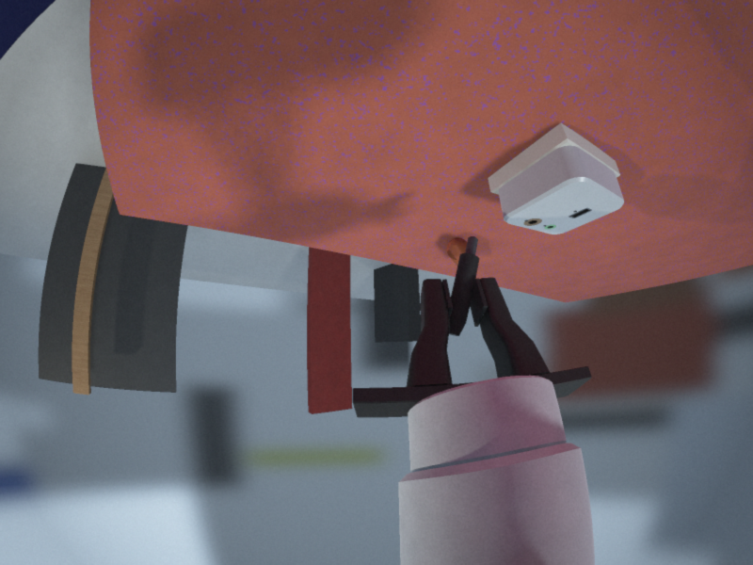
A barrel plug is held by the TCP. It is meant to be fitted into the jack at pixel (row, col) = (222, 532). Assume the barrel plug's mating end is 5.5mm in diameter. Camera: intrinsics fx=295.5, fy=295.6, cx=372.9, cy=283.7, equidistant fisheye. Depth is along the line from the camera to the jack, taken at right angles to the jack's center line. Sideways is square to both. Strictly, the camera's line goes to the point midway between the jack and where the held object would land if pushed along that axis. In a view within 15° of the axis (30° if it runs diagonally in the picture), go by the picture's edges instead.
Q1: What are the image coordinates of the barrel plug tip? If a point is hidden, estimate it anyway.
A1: (473, 237)

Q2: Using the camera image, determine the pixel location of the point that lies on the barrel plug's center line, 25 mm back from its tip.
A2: (464, 283)

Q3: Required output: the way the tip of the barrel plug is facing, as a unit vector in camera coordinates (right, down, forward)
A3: [0.27, -0.94, 0.18]

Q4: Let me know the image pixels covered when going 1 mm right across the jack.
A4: 1.6

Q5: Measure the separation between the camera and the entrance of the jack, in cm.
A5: 18.4 cm

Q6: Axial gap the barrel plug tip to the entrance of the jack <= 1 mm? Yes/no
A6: No

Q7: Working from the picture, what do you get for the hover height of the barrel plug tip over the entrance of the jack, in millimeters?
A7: 13.0

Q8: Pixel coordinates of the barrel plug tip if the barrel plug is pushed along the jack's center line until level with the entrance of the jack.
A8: (470, 215)

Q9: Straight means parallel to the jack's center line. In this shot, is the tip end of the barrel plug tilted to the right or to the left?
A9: It's tilted to the right.

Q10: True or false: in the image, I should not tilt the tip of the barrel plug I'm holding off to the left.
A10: False

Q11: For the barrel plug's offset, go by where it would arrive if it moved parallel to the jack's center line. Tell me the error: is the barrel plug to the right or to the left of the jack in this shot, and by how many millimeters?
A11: To the left, 35.0 millimeters

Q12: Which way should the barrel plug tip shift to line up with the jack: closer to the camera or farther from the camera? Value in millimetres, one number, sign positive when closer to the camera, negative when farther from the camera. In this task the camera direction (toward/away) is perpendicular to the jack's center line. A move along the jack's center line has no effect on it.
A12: -24.2

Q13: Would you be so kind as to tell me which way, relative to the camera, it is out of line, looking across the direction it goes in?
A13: Toward the camera
